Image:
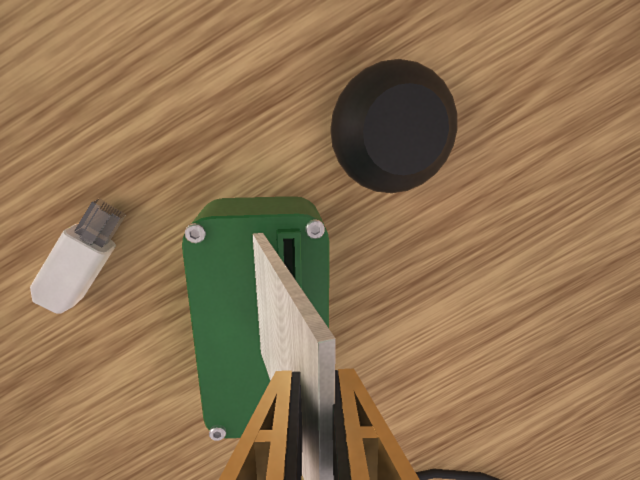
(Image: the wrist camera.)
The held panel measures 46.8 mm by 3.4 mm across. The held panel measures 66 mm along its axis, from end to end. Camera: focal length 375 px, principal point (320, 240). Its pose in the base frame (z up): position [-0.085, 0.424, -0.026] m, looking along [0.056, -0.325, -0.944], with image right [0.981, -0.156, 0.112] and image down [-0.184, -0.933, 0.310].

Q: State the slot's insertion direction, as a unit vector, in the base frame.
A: [0.00, 0.00, -1.00]
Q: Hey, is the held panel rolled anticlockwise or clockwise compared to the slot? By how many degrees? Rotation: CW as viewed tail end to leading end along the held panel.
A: anticlockwise, 1 degree
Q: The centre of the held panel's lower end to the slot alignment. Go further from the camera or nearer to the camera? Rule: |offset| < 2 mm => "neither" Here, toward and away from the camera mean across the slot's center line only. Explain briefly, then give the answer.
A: Leading end at (261, 295), slot at (290, 299)
Gap along the axis ≈ 2.6 mm
Pushed straight in, it lands at (261, 292)
Its miss has a component of 7.8 px nearer to the camera
Scale that way ≈ 2.47 px/mm
Offset = 7.8 / 2.47 = 3.2 mm
Answer: further
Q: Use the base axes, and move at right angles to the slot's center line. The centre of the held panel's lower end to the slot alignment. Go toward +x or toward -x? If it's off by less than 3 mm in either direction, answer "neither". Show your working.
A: Move to the right ≈ 10.4 mm, along [0.98, -0.19, 0.00]
Move further from the camera ≈ 3.2 mm, along [-0.19, -0.98, 0.00]
x: 10.4 × 0.98 + 3.2 × -0.19 = 9.6 mm
Answer: +x
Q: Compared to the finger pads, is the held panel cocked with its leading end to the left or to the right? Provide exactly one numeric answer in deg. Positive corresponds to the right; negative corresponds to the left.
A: -18
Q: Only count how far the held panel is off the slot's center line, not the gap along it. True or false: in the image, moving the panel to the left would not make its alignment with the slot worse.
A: False
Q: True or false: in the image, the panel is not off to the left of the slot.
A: False
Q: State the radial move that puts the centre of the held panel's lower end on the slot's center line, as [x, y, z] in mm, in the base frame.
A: [9.7, -5.1, 0.0]
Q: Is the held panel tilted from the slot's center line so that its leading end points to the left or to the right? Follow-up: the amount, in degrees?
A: left, 13 degrees
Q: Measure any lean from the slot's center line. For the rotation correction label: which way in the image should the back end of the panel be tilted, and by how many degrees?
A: Left, 13°
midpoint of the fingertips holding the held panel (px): (315, 403)
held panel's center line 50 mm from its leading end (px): (302, 387)
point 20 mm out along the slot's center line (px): (293, 328)
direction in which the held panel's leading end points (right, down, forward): [-0.33, -0.31, 0.89]
